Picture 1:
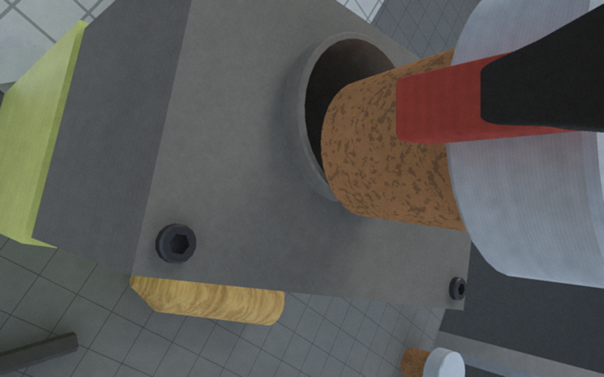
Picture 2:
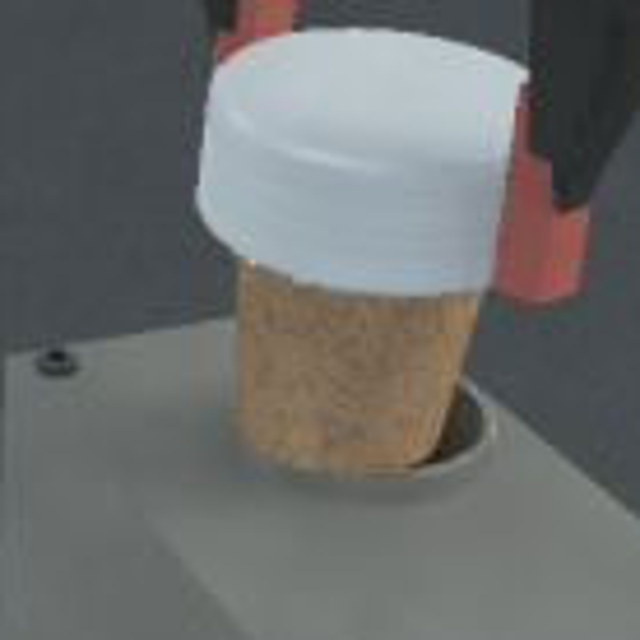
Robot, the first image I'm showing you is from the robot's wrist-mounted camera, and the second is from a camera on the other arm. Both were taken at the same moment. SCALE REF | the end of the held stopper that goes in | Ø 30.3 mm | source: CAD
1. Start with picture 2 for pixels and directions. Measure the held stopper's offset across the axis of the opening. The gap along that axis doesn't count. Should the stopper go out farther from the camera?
Yes
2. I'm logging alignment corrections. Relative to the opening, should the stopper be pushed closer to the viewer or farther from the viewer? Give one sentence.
It should be pushed farther from the viewer.
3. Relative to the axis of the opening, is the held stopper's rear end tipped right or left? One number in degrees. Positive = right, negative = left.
+2
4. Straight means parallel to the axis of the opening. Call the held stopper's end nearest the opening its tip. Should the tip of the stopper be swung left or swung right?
It should be swung right.
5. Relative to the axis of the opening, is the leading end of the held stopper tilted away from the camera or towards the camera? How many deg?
1 degree away
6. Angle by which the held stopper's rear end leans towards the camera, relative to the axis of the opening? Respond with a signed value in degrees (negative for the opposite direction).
+1
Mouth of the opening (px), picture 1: (363,118)
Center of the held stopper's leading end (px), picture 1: (368,149)
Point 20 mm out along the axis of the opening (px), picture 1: (454,103)
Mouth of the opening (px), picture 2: (366,409)
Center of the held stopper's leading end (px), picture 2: (335,420)
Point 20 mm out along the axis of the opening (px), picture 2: (385,270)
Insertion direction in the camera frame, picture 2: [-0.02, 0.82, 0.57]
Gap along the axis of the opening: 0.6 mm
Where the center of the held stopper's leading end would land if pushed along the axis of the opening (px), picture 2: (334,424)
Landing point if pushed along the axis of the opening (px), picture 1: (366,149)
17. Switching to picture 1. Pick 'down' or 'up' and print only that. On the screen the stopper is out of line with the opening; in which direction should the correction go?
up
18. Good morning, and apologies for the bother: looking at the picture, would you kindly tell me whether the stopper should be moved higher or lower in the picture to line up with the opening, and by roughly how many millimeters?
Higher, by 6.3 mm
